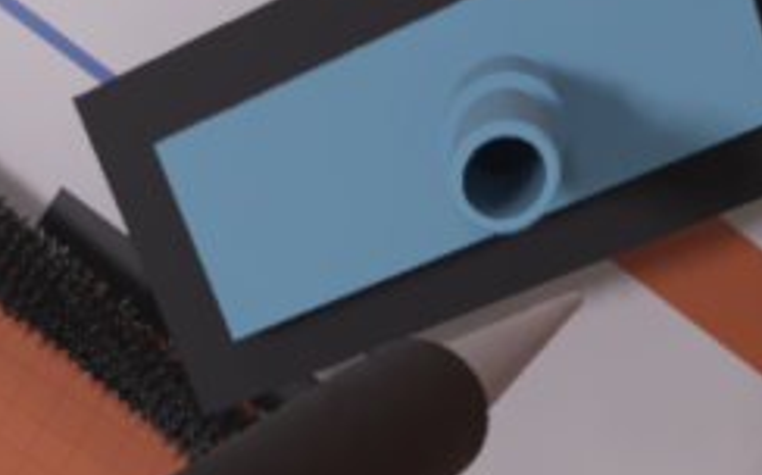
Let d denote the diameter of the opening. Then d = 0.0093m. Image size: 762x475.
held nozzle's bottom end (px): [574, 300]
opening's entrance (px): [503, 177]
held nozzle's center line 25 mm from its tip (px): [484, 364]
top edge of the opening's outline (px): [508, 135]
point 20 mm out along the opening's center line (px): [504, 204]
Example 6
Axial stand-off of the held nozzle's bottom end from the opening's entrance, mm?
Unclear when looking along the axis: about 12 to 34 mm. A look from the side would help.
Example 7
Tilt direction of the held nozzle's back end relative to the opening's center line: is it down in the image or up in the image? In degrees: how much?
down, 3.9°
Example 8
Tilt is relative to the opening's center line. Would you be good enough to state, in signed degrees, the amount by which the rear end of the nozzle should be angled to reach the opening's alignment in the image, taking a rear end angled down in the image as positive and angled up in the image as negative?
-3.9°
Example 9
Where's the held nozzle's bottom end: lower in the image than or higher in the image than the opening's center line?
lower
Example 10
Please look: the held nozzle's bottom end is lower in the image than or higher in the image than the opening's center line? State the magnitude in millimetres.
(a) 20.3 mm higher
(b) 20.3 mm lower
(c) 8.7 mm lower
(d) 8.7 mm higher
c
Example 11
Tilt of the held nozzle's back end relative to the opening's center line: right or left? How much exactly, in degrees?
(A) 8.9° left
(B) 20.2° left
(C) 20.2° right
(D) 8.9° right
B
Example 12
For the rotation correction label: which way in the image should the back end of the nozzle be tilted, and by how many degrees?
Right, 20.2°
